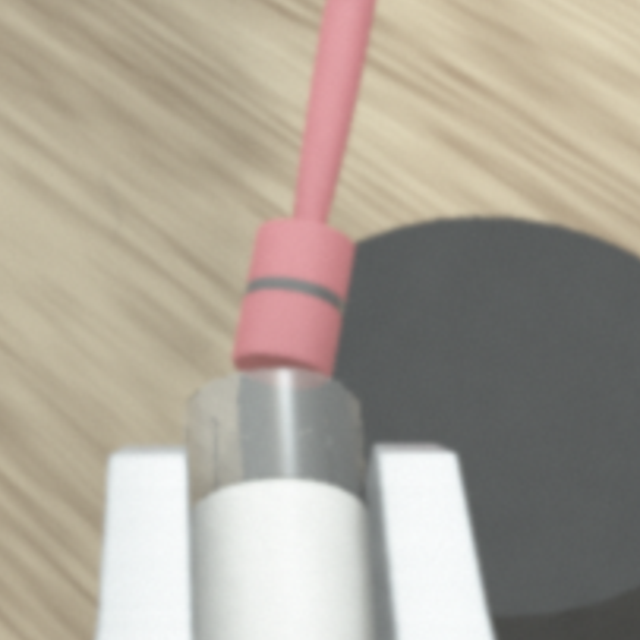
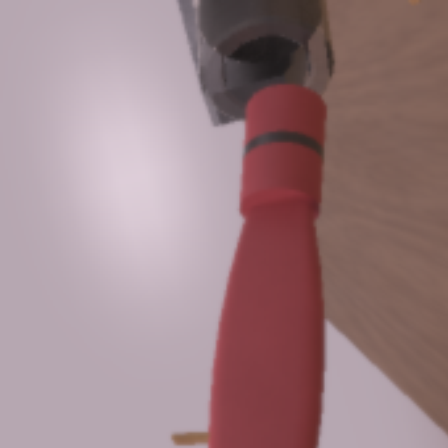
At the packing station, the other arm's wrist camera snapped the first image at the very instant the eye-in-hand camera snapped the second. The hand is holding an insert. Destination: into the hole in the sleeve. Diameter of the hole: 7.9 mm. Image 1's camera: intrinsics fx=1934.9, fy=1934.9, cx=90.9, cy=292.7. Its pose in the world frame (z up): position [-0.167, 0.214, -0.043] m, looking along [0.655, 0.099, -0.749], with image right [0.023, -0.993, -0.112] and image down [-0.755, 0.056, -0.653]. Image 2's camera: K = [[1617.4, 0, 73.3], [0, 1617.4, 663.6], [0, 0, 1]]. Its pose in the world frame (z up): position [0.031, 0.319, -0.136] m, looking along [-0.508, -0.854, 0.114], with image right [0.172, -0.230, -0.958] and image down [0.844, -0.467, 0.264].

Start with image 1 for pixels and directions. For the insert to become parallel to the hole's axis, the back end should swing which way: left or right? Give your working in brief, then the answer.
Tip at (279, 371)
20 mm back along its center line: (328, 121)
If it were straight, that would be at (267, 142)
The difference has a component of 60.9 px right
At about 13.39 px/mm, that's 60.9 / 13.39 = 4.5 mm
Its back end leans asin(4.5 / 20) = 13° that way, so its tip points left
So: Left
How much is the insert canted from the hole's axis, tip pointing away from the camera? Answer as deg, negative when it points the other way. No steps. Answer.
10
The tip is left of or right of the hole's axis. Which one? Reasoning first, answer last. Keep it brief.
Tip at (279, 371), hole at (270, 408)
Gap along the axis ≈ 3.7 mm
Pushed straight in, it lands at (282, 417)
Its miss has a component of 11.3 px right
Scale that way ≈ 14.48 px/mm
Offset = 11.3 / 14.48 = 0.8 mm
So: Right
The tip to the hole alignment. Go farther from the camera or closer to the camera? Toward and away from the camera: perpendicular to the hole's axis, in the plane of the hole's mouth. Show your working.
Image 1: tip at (279, 371), hole at (270, 408)
Image 2: tip at (286, 106), hole at (267, 74)
Let g be the gap along the axis, d the offset away from image 1's camera, and s the offset to the right in image 1
s ≈ 0.8 mm
In image 1 it looks 2.6 mm out along the axis: 0.88 g - 0.47 d = 2.6
In image 2 it looks 1.4 mm across the axis (right is positive): 1.0 d + 0.05 s = 1.4
Solving: g = 3.7 mm, d = 1.4 mm
So: Closer
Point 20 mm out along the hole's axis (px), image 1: (258, 172)
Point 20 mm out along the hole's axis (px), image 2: (284, 239)
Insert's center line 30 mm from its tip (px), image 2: (264, 418)
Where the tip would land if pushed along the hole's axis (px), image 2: (283, 77)
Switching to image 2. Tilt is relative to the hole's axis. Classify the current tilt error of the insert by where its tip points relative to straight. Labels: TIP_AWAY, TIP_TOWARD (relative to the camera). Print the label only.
TIP_TOWARD
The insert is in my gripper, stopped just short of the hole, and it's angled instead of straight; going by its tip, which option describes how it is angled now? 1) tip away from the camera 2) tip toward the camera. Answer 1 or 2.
2
